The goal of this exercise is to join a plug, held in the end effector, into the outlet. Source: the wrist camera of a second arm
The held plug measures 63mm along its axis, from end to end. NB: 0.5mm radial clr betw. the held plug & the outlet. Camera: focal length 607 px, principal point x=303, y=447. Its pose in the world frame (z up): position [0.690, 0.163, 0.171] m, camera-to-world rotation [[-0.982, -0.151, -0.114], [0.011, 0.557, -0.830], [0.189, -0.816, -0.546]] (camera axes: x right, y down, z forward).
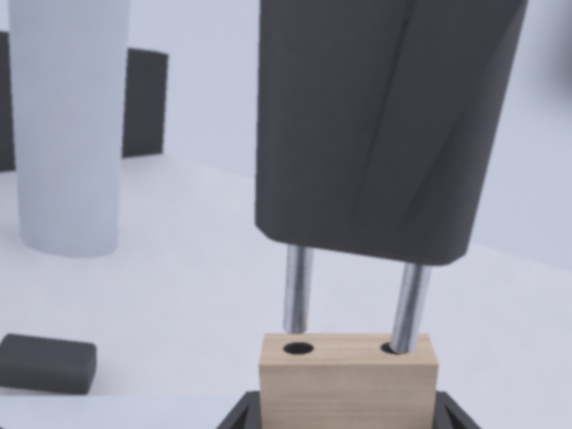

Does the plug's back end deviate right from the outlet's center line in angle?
Yes

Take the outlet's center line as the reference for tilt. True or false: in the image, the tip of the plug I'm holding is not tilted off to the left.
False

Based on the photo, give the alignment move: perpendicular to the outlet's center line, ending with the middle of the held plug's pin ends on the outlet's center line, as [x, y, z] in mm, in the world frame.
[-0.8, -11.1, 0.2]

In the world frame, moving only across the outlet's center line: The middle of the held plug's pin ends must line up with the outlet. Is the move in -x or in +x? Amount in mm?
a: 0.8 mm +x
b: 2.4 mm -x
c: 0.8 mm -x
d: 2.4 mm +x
c

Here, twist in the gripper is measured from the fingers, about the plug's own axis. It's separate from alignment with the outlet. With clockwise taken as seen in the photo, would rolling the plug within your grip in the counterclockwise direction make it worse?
No

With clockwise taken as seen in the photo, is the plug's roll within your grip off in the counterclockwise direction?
No

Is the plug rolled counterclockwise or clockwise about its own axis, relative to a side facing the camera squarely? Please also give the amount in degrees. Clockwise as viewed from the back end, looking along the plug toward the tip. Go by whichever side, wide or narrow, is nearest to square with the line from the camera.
Clockwise, 6 degrees

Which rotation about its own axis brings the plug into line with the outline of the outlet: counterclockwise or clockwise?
Counterclockwise

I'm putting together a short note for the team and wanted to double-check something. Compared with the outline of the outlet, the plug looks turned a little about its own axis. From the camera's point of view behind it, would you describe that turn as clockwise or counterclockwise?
Clockwise

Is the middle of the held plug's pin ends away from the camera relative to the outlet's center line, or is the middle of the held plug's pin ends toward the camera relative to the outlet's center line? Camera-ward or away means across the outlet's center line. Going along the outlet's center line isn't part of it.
Toward

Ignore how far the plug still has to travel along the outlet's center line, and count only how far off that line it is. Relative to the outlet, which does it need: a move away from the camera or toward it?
away

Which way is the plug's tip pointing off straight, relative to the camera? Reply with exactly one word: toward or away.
away

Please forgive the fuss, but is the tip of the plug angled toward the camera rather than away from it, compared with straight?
No

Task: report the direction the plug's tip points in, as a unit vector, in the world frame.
[-0.12, -0.08, -0.99]

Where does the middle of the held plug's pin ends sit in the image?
x=347, y=339

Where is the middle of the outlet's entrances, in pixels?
x=347, y=348

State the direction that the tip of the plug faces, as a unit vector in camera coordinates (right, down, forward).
[-0.07, 0.78, 0.62]

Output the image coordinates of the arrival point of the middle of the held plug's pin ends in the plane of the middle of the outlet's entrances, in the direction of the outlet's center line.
x=346, y=374
